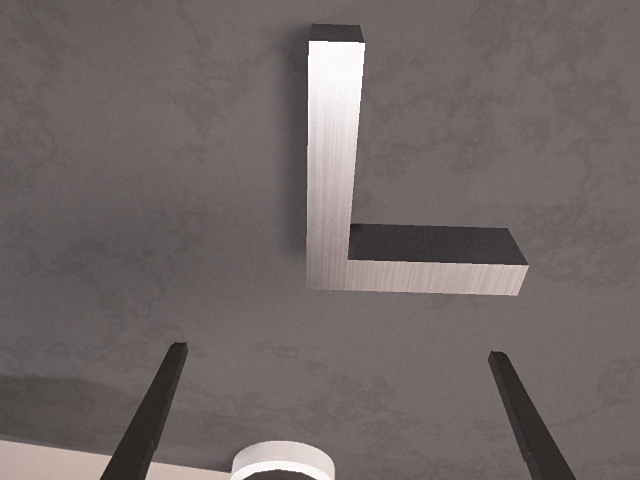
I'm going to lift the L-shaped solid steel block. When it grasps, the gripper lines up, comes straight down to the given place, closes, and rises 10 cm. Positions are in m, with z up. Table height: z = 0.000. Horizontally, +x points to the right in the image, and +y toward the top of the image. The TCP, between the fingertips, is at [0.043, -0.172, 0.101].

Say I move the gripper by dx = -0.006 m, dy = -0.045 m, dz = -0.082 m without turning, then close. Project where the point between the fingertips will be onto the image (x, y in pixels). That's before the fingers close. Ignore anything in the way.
[322, 286]

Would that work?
No

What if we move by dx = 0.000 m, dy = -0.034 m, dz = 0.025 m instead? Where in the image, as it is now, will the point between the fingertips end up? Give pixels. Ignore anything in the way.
[336, 477]

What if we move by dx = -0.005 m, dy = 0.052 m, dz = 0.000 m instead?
[323, 219]

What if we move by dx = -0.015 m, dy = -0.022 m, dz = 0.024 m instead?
[289, 456]

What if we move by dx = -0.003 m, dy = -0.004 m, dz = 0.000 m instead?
[328, 358]

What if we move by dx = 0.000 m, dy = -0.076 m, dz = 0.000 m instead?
[334, 467]

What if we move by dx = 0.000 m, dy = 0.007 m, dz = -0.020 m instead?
[337, 293]

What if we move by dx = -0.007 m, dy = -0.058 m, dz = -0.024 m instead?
[319, 393]

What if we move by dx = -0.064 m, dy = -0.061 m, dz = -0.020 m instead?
[192, 402]
